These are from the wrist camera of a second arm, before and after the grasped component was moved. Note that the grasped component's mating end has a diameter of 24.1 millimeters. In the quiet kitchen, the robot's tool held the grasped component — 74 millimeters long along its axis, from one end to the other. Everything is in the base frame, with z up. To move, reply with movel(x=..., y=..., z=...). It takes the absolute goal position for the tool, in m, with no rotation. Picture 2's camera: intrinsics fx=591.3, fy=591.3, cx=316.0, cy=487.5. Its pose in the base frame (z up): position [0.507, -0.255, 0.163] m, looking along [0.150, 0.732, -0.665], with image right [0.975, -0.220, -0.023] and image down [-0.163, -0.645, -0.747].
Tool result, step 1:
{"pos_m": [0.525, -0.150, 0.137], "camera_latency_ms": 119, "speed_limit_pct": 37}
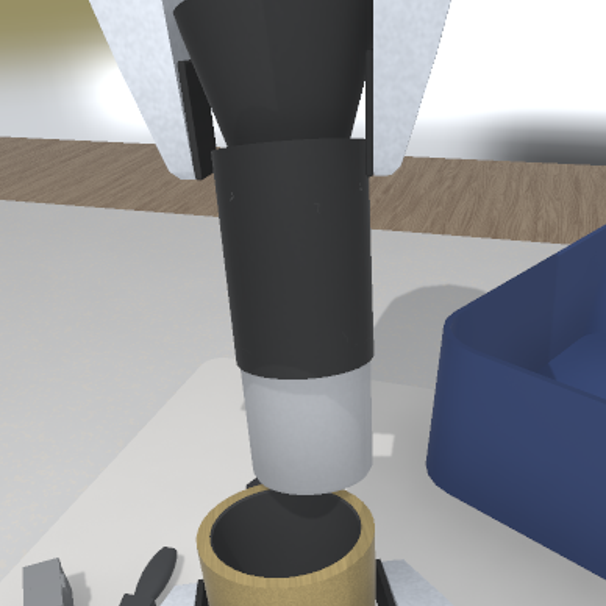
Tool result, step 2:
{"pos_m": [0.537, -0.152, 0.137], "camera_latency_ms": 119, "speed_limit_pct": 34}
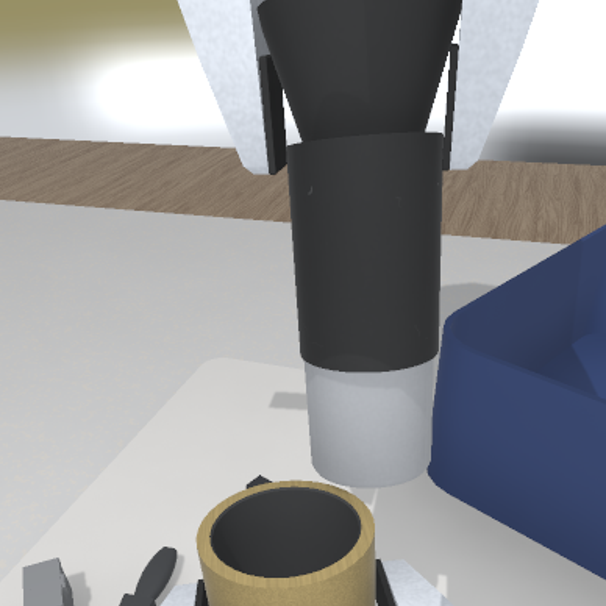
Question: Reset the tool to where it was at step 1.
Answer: movel(x=0.525, y=-0.150, z=0.137)
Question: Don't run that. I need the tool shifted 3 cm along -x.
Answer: movel(x=0.507, y=-0.152, z=0.137)
